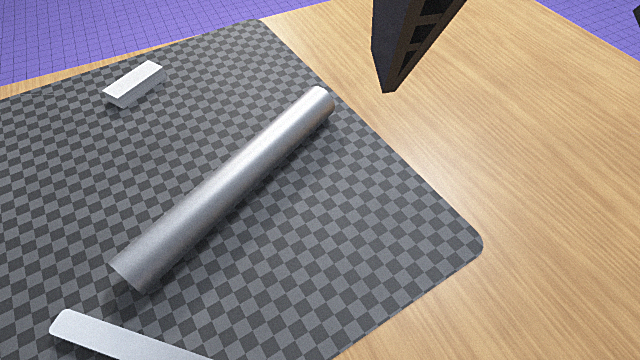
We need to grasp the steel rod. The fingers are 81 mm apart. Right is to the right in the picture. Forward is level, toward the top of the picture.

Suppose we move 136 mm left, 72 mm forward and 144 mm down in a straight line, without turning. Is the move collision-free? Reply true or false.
true
